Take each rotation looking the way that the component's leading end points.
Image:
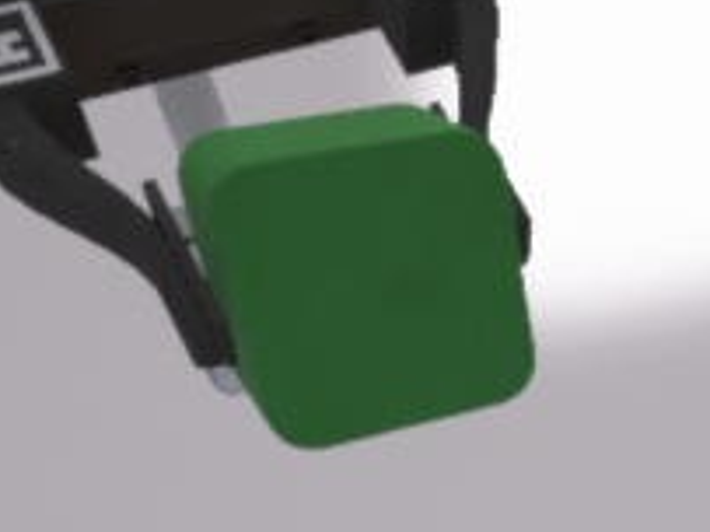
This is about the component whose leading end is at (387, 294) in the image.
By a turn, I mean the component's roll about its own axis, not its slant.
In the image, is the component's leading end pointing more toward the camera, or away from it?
Toward

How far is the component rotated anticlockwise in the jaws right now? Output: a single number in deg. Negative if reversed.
6

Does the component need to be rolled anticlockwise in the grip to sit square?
No
